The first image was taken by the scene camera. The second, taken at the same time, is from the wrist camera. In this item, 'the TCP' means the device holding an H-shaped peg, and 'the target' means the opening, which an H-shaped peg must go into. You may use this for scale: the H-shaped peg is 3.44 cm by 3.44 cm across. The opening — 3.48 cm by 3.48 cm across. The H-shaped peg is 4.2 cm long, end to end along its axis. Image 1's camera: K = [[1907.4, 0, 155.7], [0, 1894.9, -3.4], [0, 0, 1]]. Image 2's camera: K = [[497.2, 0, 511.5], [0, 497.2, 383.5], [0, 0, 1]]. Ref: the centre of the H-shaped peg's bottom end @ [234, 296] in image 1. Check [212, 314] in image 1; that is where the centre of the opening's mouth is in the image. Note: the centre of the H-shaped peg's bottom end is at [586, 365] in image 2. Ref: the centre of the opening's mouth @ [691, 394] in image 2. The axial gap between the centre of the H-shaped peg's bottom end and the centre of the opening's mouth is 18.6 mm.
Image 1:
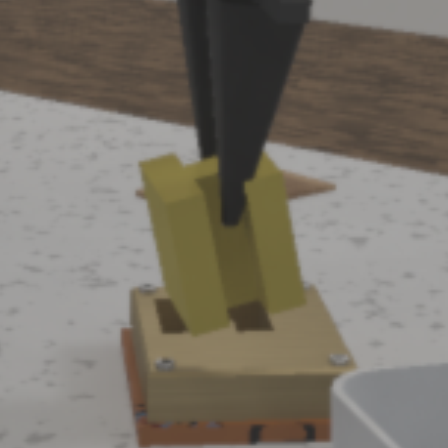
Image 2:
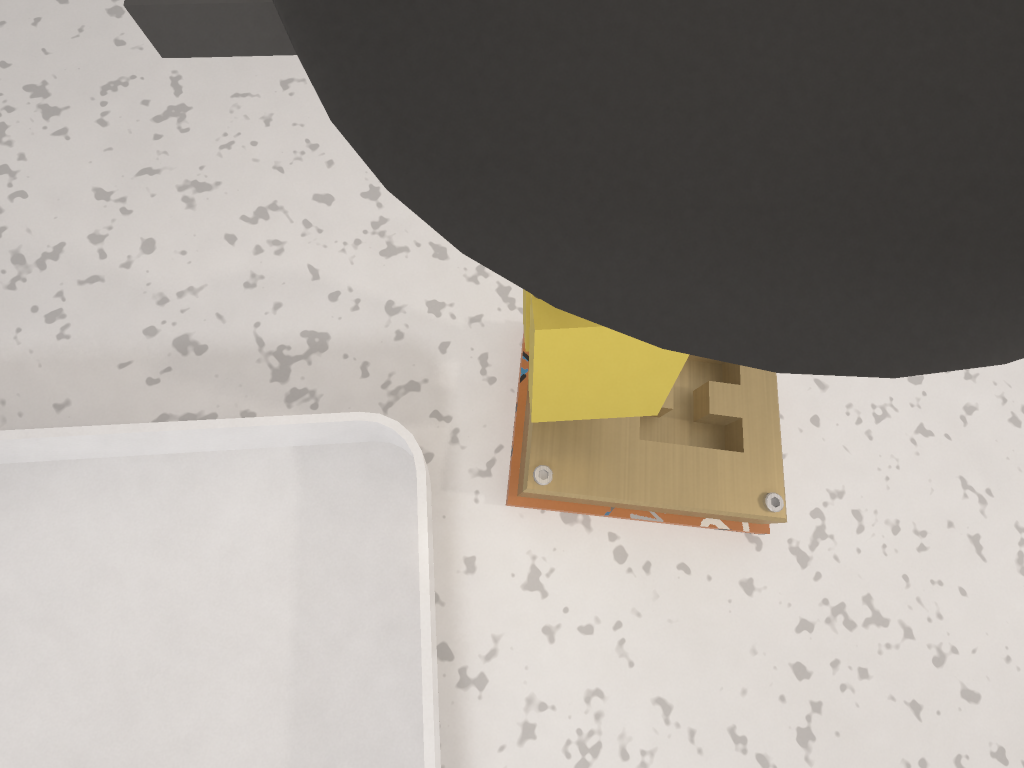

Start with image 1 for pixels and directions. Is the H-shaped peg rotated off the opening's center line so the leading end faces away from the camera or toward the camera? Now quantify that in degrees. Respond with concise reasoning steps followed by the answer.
If it were straight, the H-shaped peg would be seen about 72° from end-on
It's seen about 63° from end-on
Its tail end leans 72 - 63 = 9° toward the camera, so its leading end points away from the camera
=> Away, 9 deg
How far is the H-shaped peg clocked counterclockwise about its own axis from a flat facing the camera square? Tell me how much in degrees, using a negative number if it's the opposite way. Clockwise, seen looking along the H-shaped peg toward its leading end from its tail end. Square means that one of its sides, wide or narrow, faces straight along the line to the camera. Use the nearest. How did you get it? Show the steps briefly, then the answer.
Across its leading end, its midline runs from [178, 312] to [289, 281]
Square to the camera, that would run from [176, 307] to [291, 285]
So it's rolled about 11° counterclockwise
=> 11
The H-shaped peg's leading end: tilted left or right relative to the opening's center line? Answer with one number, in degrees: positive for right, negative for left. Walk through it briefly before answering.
Leading end at [234, 296]
30 mm back along its center line: [216, 205]
If it were straight, that would be at [234, 198]
The difference has a component of 18.6 px left
At about 3.44 px/mm, that's 18.6 / 3.44 = 5.4 mm
Its tail end leans asin(5.4 / 30) = 10° that way, so its leading end points right
=> 10
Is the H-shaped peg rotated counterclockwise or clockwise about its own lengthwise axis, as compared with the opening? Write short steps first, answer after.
Across its leading end, its midline runs from [178, 312] to [289, 281]
Matched to the opening, that would run from [176, 308] to [291, 284]
So it's rolled about 8° counterclockwise
=> Counterclockwise
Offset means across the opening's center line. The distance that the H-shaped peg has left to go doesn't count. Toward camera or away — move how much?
39.9 mm away from the camera.
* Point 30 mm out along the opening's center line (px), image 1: [212, 223]
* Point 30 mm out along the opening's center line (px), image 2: [740, 363]
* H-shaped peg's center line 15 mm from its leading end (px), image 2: [592, 335]
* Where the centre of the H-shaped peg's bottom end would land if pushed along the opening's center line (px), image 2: [571, 385]
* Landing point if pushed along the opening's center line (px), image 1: [233, 357]
